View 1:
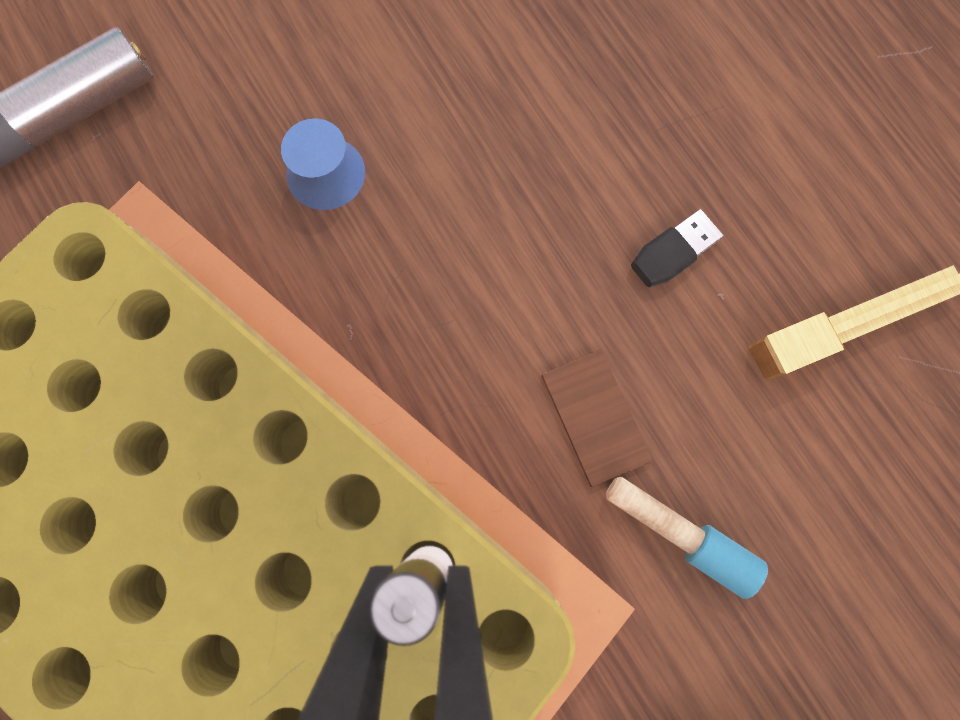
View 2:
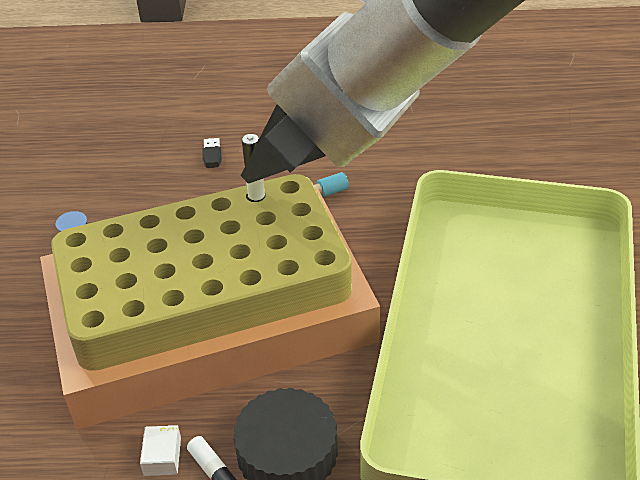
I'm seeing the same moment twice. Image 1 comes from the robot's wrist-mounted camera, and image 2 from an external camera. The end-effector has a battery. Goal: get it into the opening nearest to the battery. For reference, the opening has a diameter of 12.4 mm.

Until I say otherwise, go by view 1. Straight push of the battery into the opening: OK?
Yes. It's lined up and straight, so guide it straight in.
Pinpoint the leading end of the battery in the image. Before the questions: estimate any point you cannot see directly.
[429, 570]
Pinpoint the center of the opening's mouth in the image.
[427, 569]
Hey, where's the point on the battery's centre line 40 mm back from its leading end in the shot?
[407, 604]
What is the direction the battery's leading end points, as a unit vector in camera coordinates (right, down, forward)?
[0.00, 0.19, 0.98]
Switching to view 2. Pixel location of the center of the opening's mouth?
[255, 195]
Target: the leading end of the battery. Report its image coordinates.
[256, 195]
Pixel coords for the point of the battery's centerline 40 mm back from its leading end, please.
[250, 144]
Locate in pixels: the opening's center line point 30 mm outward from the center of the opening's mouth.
[251, 157]
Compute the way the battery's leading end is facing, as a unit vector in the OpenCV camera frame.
[0.03, 0.72, 0.69]
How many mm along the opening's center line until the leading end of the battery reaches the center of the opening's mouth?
0.1 mm
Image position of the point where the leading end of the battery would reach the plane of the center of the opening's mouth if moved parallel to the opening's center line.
[256, 195]
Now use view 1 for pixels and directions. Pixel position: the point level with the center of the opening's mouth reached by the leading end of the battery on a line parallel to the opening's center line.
[429, 570]
